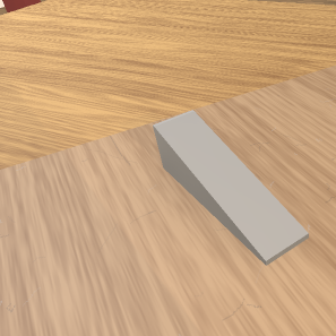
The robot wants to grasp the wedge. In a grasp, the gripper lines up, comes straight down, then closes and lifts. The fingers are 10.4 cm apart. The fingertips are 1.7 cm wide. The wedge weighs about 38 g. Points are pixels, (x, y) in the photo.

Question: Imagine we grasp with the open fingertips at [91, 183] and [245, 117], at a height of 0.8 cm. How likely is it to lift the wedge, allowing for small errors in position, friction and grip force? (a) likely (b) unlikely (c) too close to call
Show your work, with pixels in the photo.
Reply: Way in: clear.
The fingers overlap it by 2.2 cm from their tips.
Width at the pads: 2.4 cm
Once gripped, the pads press on it head-on.
Weight: about 38 g
Center of mass: [211, 172], 3.5 cm horizontally from the middle of where it's gripped
The pads can hold that.
Answer: a
